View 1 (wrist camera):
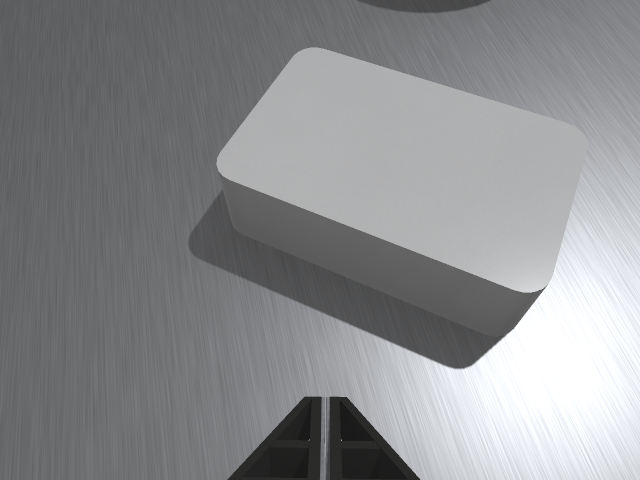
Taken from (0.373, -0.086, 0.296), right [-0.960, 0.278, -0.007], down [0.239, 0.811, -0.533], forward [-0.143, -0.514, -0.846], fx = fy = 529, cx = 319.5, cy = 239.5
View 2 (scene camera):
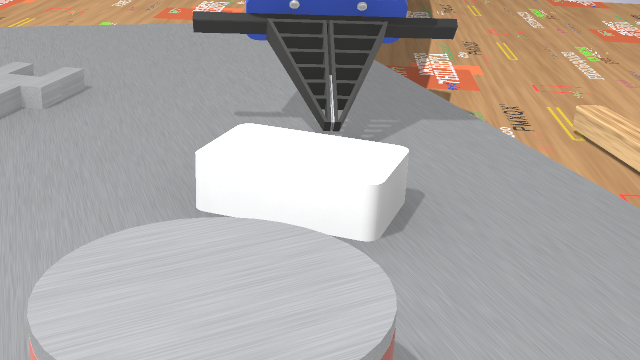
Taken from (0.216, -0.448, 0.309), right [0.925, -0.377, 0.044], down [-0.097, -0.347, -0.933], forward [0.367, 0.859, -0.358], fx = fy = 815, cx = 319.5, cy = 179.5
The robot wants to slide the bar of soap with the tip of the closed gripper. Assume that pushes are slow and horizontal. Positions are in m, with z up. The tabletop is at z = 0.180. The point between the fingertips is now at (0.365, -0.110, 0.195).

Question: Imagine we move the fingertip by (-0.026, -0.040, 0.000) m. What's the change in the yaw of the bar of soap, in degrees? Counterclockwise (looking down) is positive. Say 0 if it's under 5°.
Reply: 0
